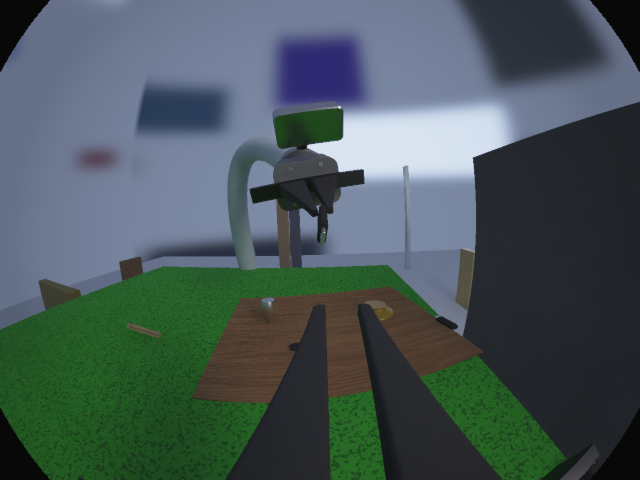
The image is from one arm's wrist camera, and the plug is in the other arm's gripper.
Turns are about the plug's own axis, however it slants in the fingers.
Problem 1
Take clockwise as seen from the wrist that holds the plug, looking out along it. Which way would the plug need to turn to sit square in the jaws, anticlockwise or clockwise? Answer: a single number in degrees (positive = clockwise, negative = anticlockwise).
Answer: +16
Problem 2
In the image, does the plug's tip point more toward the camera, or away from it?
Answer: Toward
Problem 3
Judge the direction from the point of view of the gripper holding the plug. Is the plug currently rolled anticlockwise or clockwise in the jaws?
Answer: Anticlockwise
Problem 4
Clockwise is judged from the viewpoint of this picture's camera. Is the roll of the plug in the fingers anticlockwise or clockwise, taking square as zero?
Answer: Clockwise
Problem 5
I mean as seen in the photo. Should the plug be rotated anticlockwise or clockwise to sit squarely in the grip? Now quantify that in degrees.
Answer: Anticlockwise, 16°
